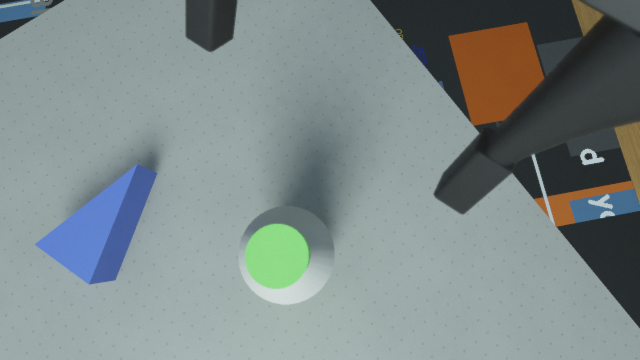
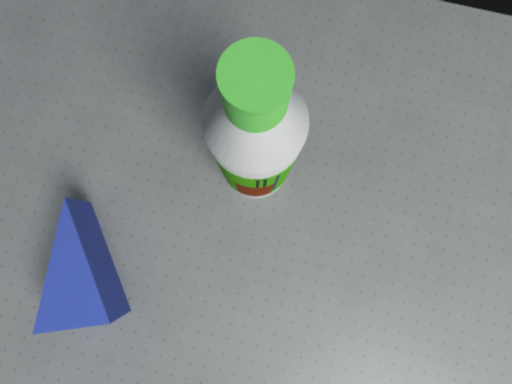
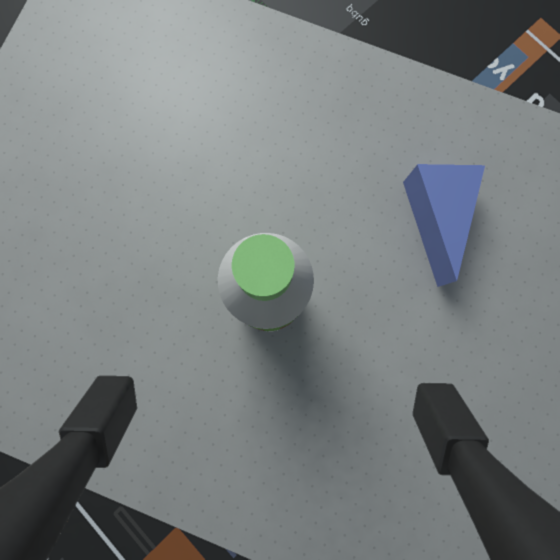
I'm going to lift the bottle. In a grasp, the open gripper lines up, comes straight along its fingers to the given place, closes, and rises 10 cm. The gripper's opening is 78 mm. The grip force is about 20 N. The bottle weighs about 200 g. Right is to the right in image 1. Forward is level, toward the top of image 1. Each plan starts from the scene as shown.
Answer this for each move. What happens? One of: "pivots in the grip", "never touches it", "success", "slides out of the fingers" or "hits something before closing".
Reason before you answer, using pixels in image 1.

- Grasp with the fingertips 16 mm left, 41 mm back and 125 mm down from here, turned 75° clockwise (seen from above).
Open fingertips: (276, 312) and (319, 188)
Their height above the table: 91 mm
Way in: clear.
The fingers overlap it by 35 mm from their tips.
Width at the pads: 53 mm
Once gripped, the pads press on it head-on.
Weight: about 200 g
Center of mass: (292, 252)
The pads can hold that.
Answer: success

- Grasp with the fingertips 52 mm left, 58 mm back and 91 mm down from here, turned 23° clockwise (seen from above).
Open fingertips: (186, 218) and (263, 350)
Their height above the table: 124 mm
Way in: clear.
The fingers overlap it by 39 mm from their tips.
They meet a corner or a slope.
That's too steep for friction to hold.
Answer: slides out of the fingers

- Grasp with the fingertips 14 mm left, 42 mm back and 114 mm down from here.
Open fingertips: (246, 213) and (357, 289)
Their height above the table: 102 mm
Way in: clear.
The fingers overlap it by 27 mm from their tips.
Width at the pads: 53 mm
Once gripped, the pads press on it about 5° from head-on.
Weight: about 200 g
Center of mass: (292, 252)
The pads can hold that.
Answer: success

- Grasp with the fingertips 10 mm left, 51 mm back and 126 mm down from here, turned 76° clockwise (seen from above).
Open fingertips: (284, 329) and (329, 205)
Their height above the table: 89 mm
Way in: clear.
The fingers overlap it by 27 mm from their tips.
Width at the pads: 49 mm
Once gripped, the pads press on it about 20° from head-on.
Weight: about 200 g
Center of mass: (292, 252)
The pads can hold that.
Answer: success

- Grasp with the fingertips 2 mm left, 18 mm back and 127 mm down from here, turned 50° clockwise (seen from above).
Open fingertips: (314, 150) and (327, 275)
Their height above the table: 89 mm
Way in: a finger hits the bottle at (327, 278).
Answer: hits something before closing

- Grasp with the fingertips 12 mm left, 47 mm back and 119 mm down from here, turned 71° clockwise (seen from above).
Open fingertips: (286, 326) and (322, 195)
Their height above the table: 97 mm
Way in: clear.
The fingers overlap it by 26 mm from their tips.
Width at the pads: 51 mm
Once gripped, the pads press on it about 15° from head-on.
Weight: about 200 g
Center of mass: (292, 252)
The pads can hold that.
Answer: success
